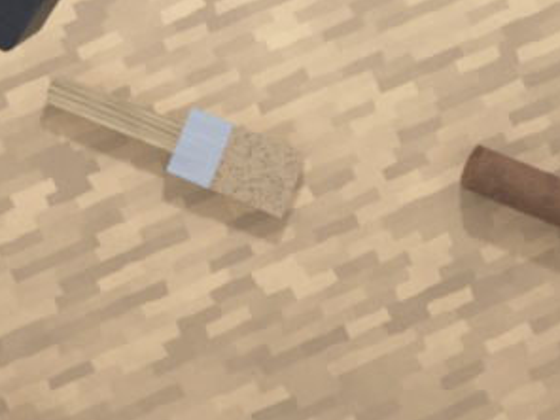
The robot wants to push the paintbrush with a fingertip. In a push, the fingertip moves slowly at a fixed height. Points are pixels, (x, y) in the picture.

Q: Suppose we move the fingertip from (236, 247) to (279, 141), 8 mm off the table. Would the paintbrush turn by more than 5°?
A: Yes

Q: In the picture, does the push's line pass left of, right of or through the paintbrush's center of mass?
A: Right of it

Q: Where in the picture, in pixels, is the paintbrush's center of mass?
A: (188, 143)

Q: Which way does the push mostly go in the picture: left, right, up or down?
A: up
